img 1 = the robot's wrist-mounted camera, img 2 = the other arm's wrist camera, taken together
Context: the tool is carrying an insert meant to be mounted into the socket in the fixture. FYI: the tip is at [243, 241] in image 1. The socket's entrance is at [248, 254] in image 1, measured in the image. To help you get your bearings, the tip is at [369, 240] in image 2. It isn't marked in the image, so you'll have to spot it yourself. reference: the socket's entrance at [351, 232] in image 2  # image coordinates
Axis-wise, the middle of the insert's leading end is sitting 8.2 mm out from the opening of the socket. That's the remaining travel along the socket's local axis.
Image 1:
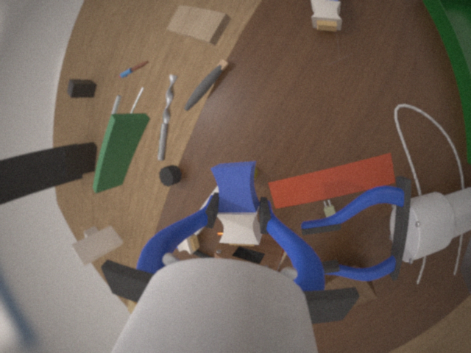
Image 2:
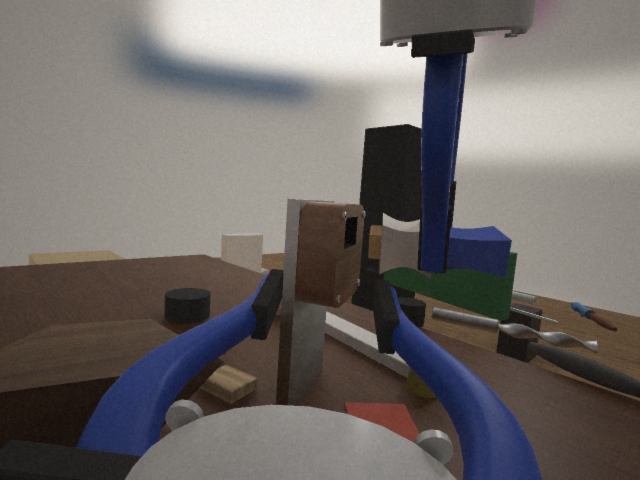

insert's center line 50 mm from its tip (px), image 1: [236, 182]
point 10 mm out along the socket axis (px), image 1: [249, 245]
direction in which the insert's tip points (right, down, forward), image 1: [0.12, 0.97, 0.21]
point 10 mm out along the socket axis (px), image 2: [370, 234]
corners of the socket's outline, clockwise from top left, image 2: [346, 217], [357, 216], [355, 244], [343, 249]
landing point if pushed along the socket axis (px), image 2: [354, 239]
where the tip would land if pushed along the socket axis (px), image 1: [242, 249]

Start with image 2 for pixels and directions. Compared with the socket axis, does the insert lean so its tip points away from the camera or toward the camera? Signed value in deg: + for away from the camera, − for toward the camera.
-10

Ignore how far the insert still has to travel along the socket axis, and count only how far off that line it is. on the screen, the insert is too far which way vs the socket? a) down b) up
a

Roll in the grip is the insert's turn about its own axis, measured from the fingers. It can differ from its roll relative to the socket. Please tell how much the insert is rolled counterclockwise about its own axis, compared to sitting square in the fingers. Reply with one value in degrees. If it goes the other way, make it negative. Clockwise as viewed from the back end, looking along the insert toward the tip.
-12

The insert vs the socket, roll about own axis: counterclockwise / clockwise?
counterclockwise

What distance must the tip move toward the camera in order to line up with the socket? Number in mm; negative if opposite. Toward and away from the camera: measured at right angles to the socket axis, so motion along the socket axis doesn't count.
+7.7

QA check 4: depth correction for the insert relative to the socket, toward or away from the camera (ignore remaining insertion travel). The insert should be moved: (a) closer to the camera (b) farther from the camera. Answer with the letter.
a

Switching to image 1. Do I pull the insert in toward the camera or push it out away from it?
Pull it in toward the camera, 6.4 mm.

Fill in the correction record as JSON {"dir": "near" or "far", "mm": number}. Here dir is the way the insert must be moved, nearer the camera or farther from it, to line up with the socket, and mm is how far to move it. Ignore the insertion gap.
{"dir": "near", "mm": 6.4}
